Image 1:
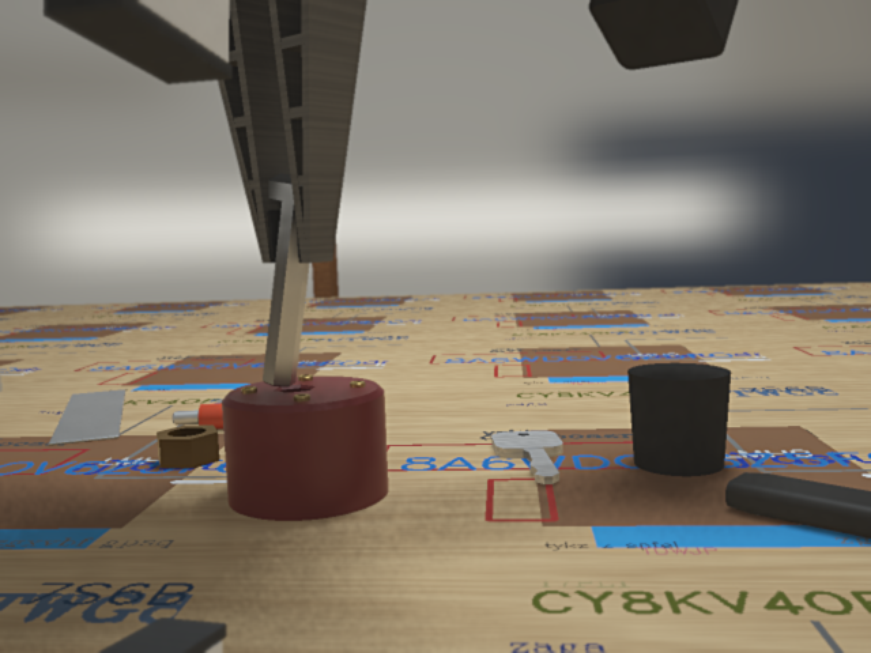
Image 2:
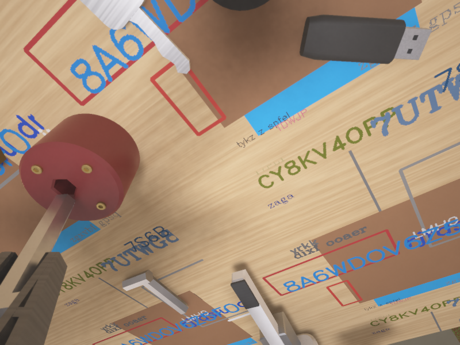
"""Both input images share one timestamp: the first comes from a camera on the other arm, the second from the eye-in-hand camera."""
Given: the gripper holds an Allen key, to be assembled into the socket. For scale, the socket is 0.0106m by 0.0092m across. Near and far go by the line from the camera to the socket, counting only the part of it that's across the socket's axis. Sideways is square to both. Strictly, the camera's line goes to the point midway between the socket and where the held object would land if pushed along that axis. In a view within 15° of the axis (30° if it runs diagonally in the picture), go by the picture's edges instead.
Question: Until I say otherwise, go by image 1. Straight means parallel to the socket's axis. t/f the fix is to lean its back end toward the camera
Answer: false
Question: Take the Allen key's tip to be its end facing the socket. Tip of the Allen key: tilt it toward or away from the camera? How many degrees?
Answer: Toward, 5°
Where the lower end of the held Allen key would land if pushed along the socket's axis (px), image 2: (67, 197)
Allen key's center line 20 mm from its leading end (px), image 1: (286, 315)
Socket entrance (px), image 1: (294, 388)
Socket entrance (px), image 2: (64, 188)
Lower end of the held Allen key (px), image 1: (279, 383)
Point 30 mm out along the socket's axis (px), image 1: (288, 286)
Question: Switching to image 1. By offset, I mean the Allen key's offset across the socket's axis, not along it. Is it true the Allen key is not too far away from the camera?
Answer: Yes
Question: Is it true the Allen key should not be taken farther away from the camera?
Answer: No
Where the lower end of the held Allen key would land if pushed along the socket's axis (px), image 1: (279, 391)
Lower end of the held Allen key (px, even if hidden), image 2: (65, 200)
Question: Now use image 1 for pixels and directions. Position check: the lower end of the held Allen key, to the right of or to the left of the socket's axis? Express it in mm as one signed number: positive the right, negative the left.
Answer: -4
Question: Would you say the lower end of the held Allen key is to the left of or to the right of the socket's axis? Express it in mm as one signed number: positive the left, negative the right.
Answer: 4
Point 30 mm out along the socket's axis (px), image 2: (24, 238)
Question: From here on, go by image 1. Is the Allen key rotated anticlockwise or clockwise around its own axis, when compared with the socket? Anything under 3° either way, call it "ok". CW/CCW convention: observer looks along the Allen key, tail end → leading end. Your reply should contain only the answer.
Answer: ok
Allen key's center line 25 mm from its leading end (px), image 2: (43, 239)
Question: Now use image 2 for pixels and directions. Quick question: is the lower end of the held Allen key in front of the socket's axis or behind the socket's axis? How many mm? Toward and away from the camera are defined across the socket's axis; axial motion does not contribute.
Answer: 4 mm behind
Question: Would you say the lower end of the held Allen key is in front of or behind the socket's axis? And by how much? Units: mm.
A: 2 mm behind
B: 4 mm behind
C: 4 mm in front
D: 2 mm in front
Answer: B
